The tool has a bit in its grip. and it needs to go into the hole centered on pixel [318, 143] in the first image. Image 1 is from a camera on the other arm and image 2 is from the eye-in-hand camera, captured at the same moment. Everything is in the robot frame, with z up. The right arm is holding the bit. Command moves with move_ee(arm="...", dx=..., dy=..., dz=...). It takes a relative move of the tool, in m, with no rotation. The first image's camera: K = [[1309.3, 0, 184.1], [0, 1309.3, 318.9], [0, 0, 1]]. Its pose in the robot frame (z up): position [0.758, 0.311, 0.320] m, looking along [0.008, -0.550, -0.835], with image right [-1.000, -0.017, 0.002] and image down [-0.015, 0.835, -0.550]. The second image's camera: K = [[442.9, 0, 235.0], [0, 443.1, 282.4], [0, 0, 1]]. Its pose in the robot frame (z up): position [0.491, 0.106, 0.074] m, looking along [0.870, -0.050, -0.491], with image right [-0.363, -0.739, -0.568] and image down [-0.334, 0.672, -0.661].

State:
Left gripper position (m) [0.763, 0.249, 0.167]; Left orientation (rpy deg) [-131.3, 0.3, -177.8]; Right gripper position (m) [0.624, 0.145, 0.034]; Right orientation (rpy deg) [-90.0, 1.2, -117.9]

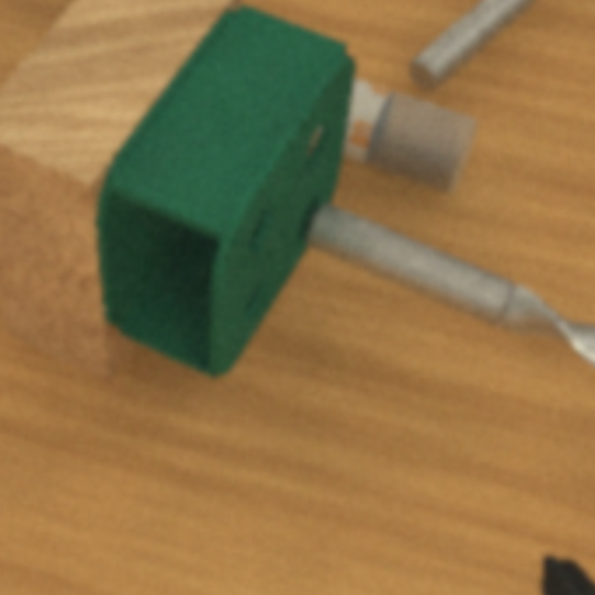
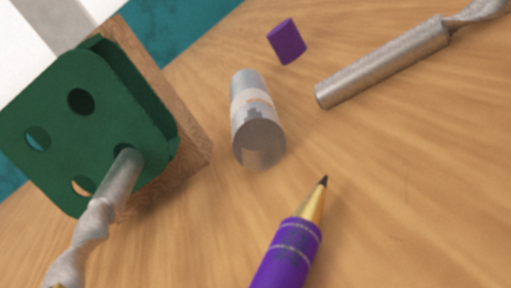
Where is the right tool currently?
[0.624, 0.145, 0.034]
